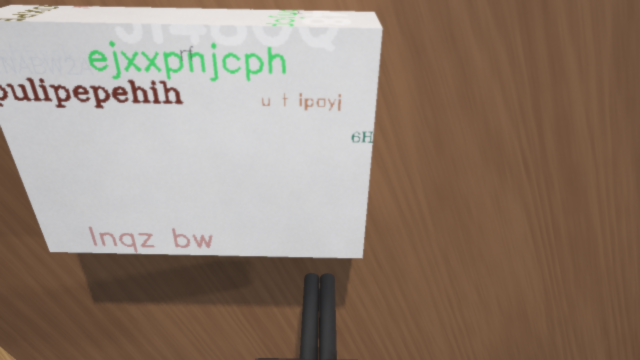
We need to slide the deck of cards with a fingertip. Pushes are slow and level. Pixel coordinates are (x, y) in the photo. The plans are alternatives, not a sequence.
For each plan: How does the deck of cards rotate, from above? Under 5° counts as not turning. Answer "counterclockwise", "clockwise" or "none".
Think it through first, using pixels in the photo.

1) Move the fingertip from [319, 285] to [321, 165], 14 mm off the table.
Center of mass: [199, 141]
Looking along the push, its line passes 35 mm right of the center of mass.
Pushing on the right turns it counterclockwise.
Answer: counterclockwise

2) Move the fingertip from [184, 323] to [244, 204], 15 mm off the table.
Center of mass: [199, 141]
Looking along the push, its line passes 19 mm right of the center of mass.
Pushing on the right turns it counterclockwise.
Answer: counterclockwise

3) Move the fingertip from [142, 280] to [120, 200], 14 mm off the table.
Center of mass: [199, 141]
Looking along the push, its line passes 25 mm left of the center of mass.
Pushing on the left turns it clockwise.
Answer: clockwise

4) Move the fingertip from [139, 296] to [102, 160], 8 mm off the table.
Center of mass: [199, 141]
Looking along the push, its line passes 30 mm left of the center of mass.
Pushing on the left turns it clockwise.
Answer: clockwise
